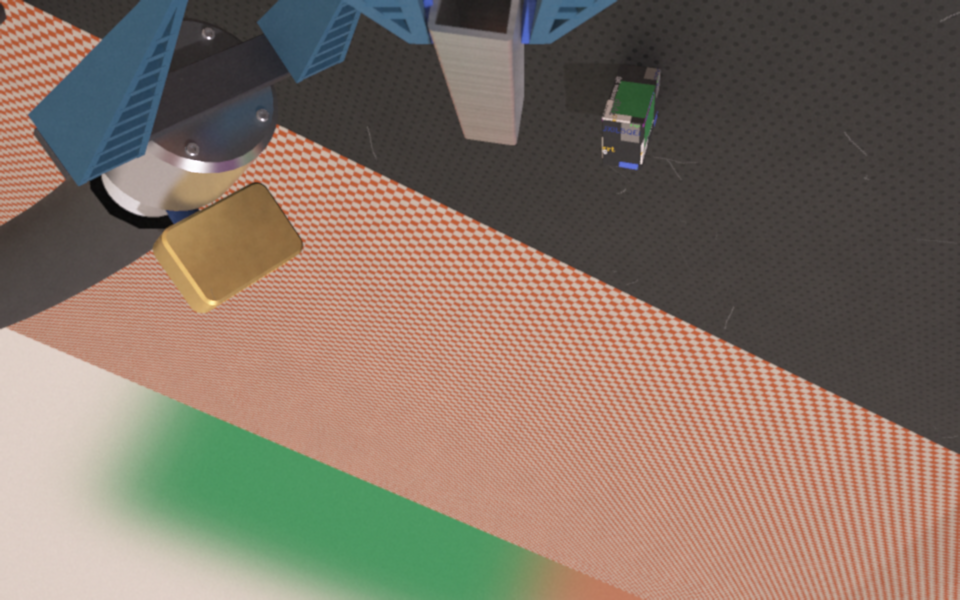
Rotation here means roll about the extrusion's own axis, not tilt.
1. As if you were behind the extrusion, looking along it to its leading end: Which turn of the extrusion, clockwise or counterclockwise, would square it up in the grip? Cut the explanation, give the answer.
Counterclockwise
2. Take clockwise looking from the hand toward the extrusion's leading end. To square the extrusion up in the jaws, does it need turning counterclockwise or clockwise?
Counterclockwise
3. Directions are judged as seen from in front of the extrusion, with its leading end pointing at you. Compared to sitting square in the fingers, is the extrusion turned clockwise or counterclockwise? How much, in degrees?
Counterclockwise, 9 deg
